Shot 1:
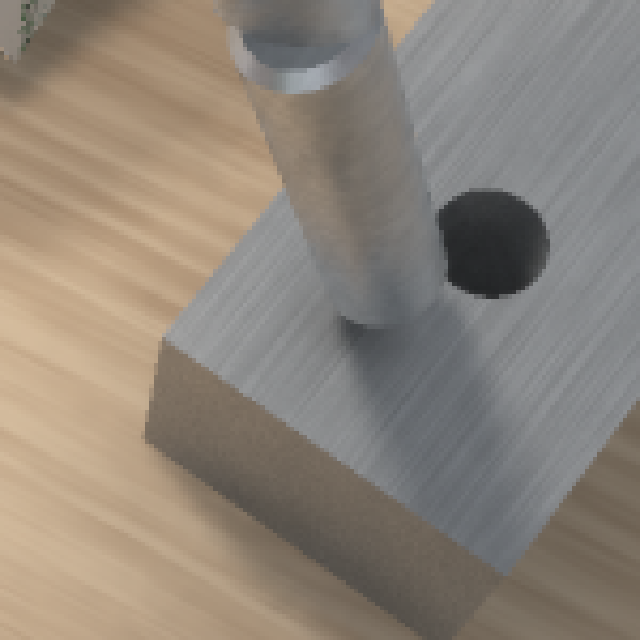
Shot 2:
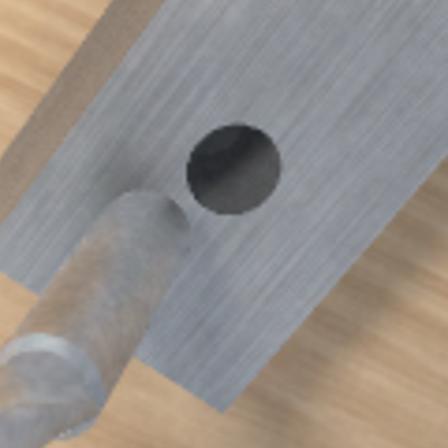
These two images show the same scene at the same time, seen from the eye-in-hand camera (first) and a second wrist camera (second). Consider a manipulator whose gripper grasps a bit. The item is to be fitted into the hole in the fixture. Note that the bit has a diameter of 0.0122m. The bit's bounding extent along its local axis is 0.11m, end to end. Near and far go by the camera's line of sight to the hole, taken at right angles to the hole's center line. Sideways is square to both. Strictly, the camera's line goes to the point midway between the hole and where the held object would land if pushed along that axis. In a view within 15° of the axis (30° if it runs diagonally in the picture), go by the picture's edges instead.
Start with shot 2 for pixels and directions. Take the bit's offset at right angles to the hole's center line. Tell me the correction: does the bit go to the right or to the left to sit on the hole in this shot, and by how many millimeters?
To the right, 13 millimeters
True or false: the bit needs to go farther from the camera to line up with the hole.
False
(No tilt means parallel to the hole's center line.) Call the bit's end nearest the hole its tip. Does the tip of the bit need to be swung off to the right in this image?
No.
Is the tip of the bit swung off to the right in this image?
Yes.
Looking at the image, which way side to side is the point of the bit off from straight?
Right
